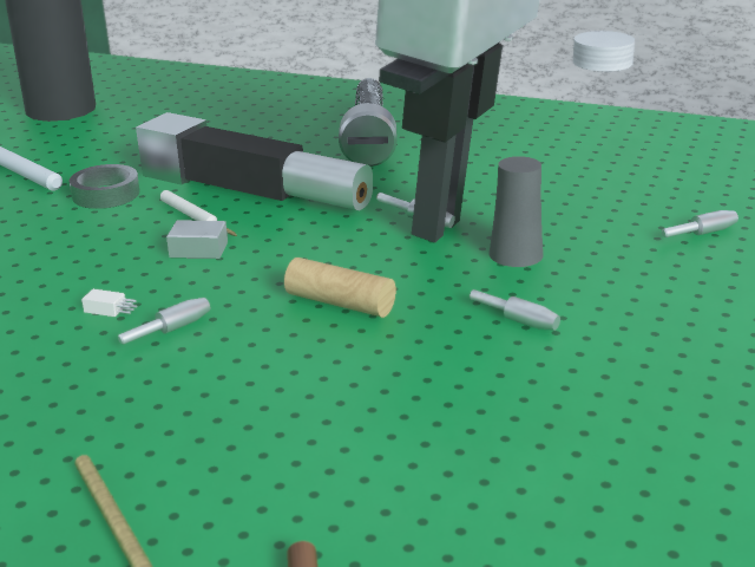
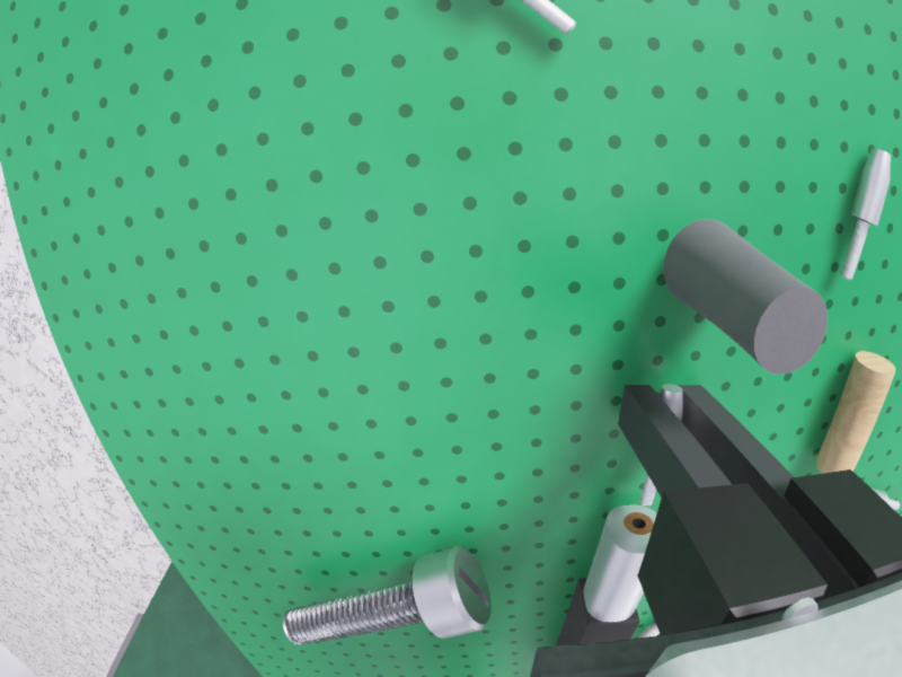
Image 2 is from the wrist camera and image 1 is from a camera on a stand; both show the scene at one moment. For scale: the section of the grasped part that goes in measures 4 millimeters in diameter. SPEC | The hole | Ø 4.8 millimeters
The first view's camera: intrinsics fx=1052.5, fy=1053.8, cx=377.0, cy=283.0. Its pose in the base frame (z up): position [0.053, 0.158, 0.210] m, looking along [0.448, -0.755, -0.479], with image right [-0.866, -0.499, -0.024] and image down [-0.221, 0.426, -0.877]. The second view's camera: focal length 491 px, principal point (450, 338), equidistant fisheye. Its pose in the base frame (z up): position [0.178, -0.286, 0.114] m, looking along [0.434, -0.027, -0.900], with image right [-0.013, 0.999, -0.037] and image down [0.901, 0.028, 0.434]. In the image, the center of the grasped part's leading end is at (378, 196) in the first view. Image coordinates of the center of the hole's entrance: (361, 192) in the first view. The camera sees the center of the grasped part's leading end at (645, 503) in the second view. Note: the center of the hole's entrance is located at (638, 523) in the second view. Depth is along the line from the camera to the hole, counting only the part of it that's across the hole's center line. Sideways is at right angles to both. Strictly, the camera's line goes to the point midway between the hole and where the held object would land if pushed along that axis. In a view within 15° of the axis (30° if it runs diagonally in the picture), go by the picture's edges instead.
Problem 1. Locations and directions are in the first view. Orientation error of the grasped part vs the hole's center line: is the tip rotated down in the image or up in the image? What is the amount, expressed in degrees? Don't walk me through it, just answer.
7° up

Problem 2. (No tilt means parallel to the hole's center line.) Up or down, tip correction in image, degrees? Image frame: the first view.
Down 7°

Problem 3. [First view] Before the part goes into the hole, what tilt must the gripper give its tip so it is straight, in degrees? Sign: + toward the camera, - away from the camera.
-3°

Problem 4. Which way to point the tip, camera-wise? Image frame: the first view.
Away from the camera.

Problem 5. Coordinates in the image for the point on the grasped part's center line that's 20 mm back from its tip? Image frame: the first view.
(415, 209)

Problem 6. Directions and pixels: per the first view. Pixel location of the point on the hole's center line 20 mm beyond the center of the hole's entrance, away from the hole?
(399, 200)

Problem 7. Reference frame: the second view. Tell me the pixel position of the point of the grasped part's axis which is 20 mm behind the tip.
(659, 447)

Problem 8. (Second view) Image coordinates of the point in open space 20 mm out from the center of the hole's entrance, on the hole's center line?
(655, 476)

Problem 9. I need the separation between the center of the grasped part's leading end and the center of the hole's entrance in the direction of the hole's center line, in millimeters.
9

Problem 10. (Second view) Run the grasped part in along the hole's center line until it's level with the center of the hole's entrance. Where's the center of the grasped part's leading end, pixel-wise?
(638, 523)

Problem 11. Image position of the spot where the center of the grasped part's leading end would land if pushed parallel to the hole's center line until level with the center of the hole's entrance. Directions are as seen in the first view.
(361, 192)
